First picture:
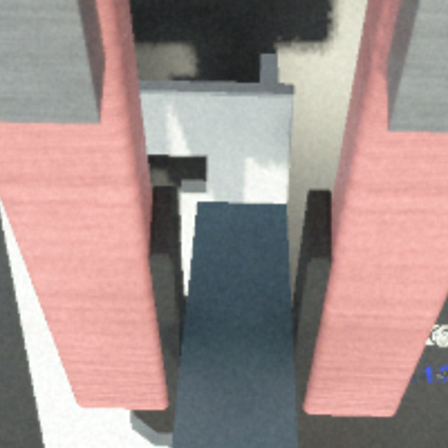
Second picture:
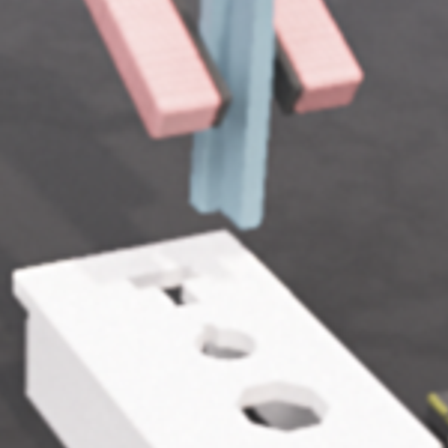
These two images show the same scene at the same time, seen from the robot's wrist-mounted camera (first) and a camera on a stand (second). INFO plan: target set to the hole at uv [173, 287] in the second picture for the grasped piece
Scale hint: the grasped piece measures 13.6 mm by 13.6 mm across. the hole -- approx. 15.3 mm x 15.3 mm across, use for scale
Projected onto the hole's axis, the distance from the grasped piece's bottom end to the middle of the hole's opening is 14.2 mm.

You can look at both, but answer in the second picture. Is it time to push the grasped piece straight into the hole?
No. Shift the grasped piece 11.6 mm left and 7.0 mm to the near side. Then push it straight in.
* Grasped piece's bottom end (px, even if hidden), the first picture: (240, 241)
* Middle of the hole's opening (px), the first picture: (162, 200)
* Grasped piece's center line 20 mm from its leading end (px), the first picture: (238, 312)
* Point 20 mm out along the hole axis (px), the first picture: (152, 262)
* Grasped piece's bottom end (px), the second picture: (234, 214)
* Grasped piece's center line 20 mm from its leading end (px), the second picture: (240, 127)
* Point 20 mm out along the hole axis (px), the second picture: (178, 202)
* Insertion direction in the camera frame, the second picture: [-0.03, 0.89, 0.46]
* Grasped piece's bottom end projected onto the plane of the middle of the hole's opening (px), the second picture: (230, 273)
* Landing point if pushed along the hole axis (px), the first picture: (241, 199)
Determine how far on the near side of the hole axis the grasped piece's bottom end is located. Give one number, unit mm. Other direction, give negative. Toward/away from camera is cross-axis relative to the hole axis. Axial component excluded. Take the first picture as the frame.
1.9
